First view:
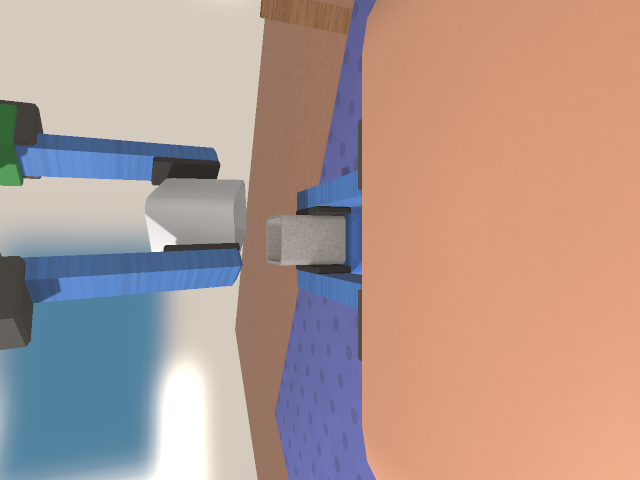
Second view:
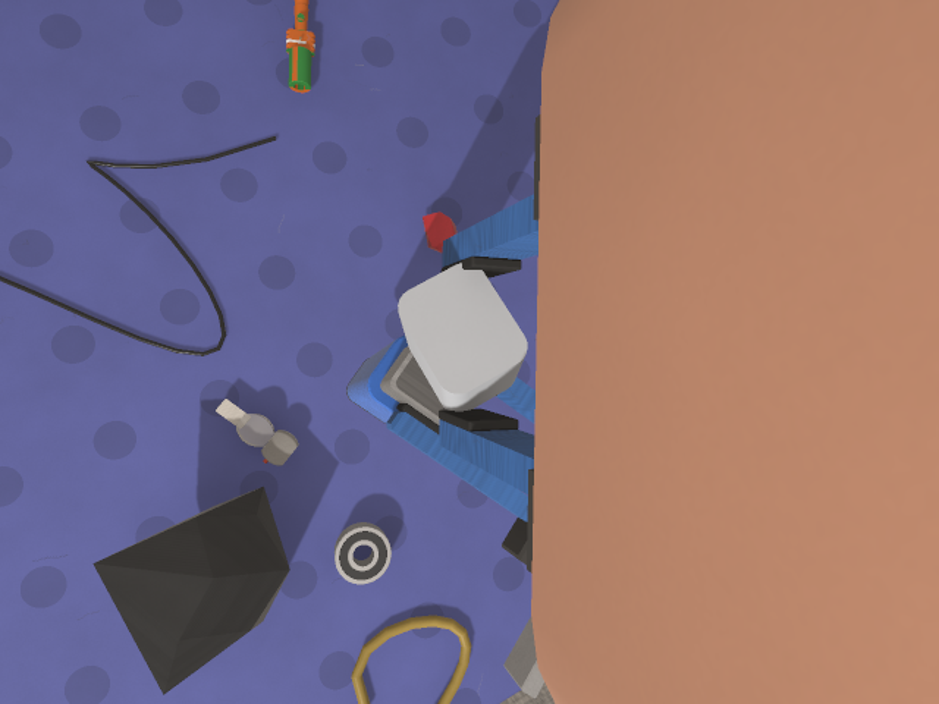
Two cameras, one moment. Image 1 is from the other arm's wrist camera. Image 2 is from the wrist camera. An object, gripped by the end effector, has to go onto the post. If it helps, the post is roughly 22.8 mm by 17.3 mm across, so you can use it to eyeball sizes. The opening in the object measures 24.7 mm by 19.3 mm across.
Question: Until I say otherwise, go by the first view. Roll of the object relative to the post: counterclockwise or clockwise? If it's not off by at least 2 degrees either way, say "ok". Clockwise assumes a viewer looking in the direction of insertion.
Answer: clockwise

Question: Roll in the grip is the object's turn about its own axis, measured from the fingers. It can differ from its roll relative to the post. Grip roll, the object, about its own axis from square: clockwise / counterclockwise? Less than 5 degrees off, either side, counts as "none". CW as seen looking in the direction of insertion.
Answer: counterclockwise

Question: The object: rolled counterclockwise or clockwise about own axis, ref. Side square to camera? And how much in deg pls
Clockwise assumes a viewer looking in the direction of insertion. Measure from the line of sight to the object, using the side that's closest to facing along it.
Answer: clockwise, 24 degrees

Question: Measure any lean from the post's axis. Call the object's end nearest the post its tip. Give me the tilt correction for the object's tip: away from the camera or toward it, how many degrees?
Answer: Away from the camera, 18°

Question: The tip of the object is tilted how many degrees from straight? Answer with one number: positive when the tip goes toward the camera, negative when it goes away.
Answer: +18°

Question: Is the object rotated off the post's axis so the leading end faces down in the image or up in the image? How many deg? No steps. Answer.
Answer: 0 degrees

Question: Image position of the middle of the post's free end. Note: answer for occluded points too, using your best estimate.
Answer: [273, 239]

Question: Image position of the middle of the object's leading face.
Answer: [241, 218]

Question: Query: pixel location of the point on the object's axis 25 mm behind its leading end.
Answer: [168, 216]

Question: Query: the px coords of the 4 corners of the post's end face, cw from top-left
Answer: [266, 217], [282, 214], [282, 265], [266, 262]

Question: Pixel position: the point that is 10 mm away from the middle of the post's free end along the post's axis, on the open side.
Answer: [245, 239]

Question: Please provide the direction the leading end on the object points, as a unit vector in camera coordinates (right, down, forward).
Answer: [1.00, 0.02, 0.05]

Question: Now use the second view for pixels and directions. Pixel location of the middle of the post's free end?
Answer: [436, 383]

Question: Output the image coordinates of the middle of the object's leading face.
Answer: [461, 357]

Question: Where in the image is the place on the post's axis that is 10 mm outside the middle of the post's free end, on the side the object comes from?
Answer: [445, 381]

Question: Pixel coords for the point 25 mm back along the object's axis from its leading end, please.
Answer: [462, 329]

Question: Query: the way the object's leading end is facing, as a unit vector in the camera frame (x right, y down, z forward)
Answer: [-0.02, 0.27, 0.96]

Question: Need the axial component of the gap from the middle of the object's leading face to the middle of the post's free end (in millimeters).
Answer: 12 mm

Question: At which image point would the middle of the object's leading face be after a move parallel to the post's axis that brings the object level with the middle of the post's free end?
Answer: [451, 360]

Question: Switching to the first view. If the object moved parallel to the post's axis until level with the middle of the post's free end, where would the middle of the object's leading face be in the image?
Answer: [273, 218]
